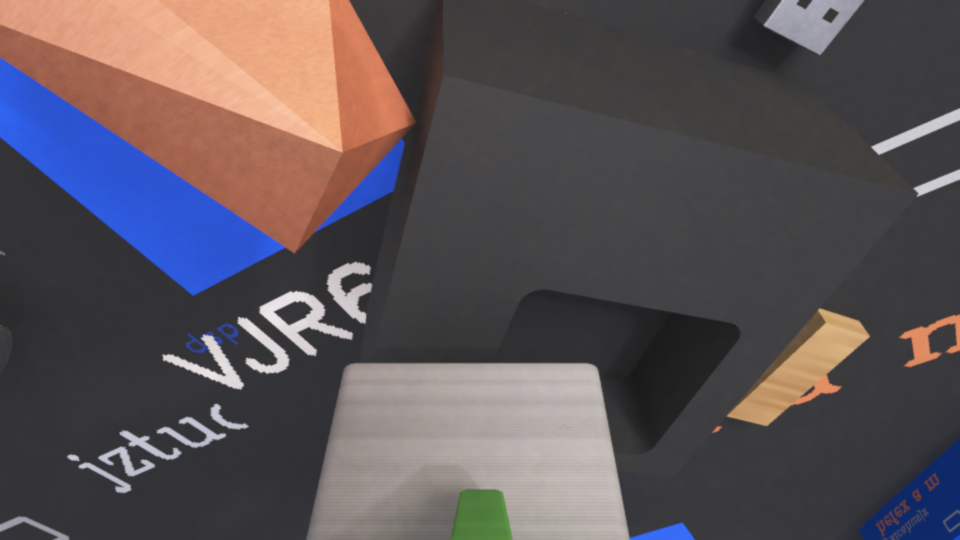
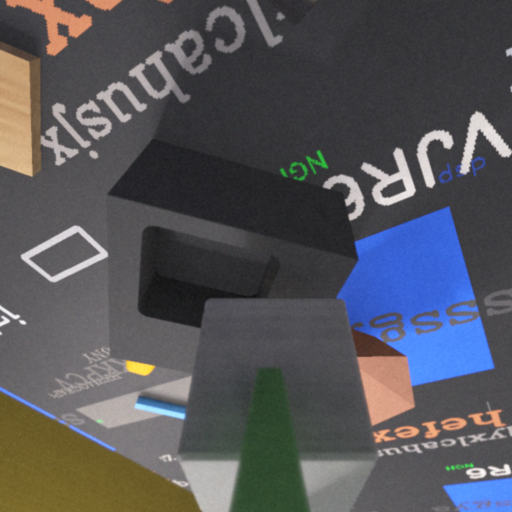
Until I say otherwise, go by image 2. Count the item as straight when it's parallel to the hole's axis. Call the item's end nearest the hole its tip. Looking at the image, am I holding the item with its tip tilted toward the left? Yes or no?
Yes
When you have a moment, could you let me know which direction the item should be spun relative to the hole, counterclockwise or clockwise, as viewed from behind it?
Clockwise
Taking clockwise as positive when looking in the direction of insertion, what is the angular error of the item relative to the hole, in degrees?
-16°
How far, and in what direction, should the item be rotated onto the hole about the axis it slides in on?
16 degrees clockwise
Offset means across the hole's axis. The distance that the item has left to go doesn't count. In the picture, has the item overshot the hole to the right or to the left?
It has overshot to the right.
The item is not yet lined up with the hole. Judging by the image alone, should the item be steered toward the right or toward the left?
Toward the left
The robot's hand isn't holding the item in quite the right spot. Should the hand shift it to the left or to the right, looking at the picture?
It should shift it to the left.
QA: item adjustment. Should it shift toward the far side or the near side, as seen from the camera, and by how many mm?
Near side, 1.4 mm
